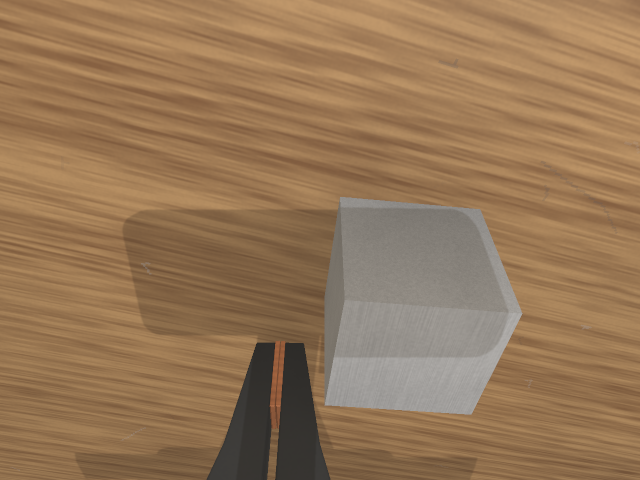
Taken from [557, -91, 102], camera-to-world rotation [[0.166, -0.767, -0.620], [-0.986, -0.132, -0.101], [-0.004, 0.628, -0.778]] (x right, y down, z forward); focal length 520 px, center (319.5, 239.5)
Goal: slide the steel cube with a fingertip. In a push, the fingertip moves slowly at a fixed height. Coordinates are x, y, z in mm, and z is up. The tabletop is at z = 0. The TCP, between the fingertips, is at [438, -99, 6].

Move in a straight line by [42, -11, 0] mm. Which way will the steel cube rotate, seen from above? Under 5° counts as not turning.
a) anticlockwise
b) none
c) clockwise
c
